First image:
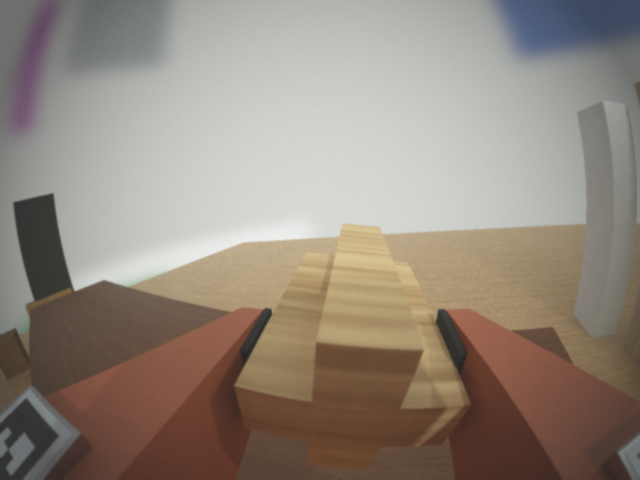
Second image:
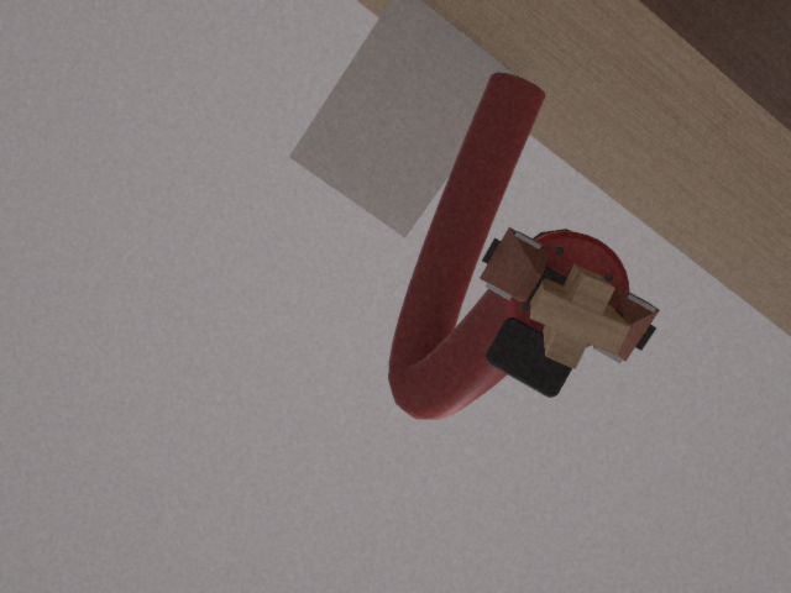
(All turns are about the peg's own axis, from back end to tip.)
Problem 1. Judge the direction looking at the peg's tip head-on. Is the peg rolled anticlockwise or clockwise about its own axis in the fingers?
Anticlockwise
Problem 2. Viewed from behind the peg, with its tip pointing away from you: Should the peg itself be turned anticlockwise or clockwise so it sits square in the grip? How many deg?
Anticlockwise, 6 deg
